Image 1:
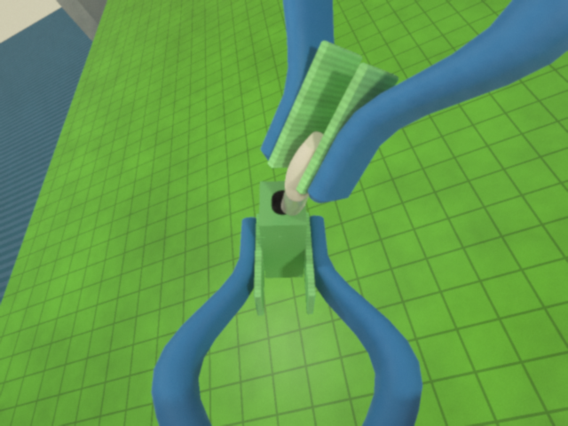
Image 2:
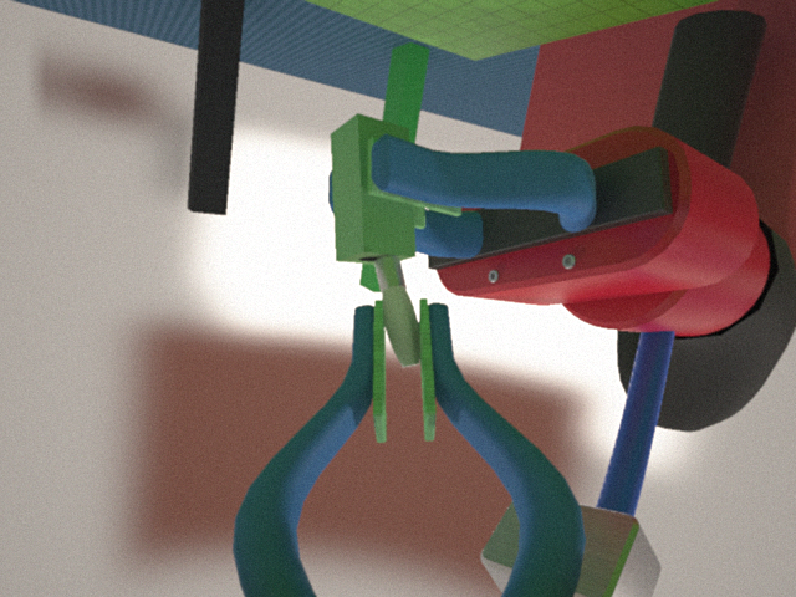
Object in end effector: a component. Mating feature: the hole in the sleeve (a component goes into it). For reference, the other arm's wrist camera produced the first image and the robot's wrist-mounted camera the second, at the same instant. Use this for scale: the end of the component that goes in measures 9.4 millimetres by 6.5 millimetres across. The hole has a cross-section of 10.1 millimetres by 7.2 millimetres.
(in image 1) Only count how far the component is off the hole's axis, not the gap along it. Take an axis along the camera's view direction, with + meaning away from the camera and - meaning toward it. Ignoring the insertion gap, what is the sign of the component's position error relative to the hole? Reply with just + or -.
-
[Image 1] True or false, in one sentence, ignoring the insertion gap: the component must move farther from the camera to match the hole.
True, it must move farther from the camera.
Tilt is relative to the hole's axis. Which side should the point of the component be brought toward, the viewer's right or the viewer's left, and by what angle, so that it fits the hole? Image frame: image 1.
The viewer's right, 10°
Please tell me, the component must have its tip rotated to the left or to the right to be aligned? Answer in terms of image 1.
To the right.
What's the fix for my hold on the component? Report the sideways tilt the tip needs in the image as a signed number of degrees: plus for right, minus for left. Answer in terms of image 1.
10°
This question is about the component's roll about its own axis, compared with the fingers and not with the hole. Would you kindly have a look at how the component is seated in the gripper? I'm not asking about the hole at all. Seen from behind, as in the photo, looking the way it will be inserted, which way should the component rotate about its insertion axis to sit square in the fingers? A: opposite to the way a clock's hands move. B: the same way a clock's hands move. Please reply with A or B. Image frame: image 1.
B
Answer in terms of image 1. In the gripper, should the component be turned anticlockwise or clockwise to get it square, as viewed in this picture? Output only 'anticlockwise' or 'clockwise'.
clockwise
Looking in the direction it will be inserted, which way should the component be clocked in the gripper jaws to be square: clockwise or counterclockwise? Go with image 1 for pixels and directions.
Clockwise
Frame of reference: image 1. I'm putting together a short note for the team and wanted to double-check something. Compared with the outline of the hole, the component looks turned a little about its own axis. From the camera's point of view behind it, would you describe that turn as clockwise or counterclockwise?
Clockwise
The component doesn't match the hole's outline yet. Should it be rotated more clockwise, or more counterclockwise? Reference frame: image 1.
It should be rotated more counterclockwise.
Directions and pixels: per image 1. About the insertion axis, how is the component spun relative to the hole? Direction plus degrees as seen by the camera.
CW 35°
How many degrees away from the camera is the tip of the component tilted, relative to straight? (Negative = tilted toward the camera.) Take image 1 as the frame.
4°
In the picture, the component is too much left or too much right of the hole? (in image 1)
Too much right
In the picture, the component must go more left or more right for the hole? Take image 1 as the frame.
More left
